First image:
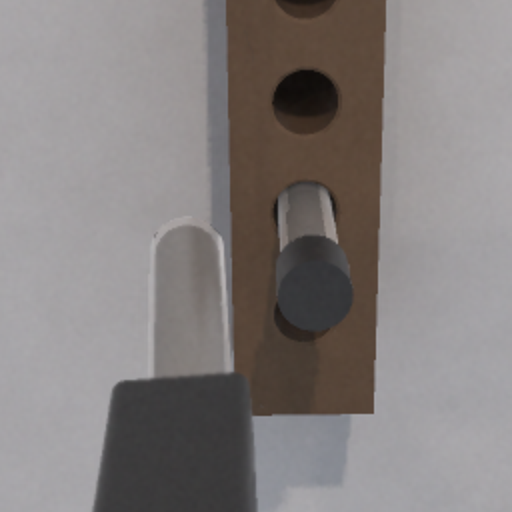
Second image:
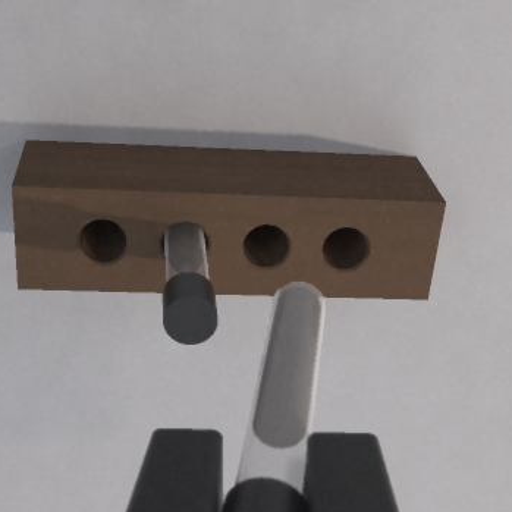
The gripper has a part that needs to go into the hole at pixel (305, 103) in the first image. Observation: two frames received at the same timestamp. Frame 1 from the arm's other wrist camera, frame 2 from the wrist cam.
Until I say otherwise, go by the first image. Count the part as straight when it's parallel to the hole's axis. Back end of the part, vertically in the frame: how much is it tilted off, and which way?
11°, down
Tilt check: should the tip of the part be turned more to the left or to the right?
right
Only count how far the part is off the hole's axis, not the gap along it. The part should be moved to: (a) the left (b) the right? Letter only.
b
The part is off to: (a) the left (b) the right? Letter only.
a
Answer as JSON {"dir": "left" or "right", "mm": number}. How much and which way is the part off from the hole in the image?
{"dir": "left", "mm": 16.7}
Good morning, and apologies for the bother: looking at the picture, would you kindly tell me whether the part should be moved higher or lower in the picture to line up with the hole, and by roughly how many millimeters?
Higher, by 2.2 mm
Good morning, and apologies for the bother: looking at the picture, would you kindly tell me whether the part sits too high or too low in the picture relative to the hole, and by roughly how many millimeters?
Too low, by 2.2 mm
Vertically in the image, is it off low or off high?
Low
